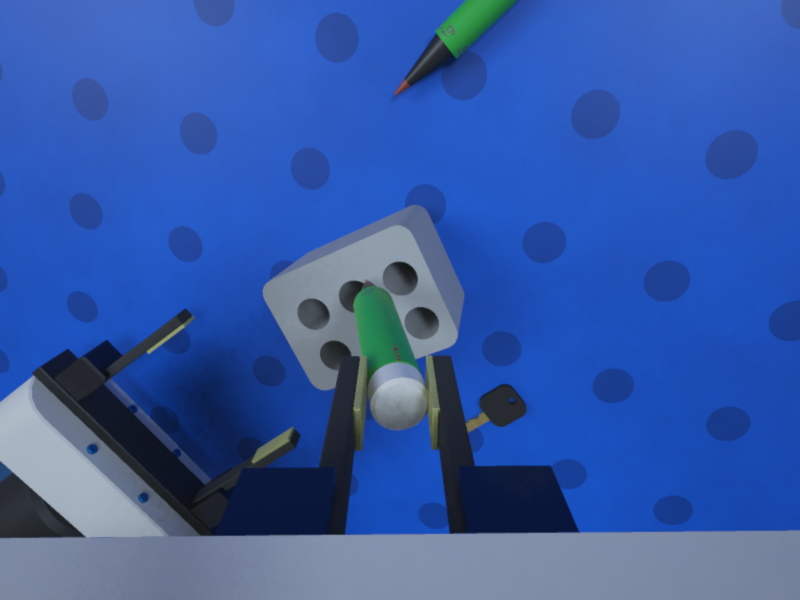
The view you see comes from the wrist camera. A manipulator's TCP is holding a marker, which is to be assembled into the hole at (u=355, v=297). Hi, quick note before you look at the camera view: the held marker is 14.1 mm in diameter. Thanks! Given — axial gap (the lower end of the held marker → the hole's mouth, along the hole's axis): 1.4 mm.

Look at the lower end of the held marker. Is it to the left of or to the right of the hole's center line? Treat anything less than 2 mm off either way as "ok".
Right
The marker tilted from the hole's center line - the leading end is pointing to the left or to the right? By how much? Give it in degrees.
18° left
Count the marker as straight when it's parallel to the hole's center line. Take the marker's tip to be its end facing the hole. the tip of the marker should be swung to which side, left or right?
right
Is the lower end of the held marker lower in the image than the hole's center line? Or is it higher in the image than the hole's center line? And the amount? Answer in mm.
8 mm higher
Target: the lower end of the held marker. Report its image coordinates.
(366, 281)
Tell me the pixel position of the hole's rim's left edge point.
(338, 296)
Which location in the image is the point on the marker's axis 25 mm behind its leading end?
(372, 301)
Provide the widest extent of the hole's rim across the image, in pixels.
35
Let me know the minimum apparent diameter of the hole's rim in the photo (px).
31
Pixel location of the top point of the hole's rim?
(355, 280)
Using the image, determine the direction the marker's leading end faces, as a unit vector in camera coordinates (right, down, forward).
[-0.14, -0.34, 0.93]
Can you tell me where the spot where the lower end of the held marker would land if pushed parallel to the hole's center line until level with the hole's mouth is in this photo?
(367, 279)
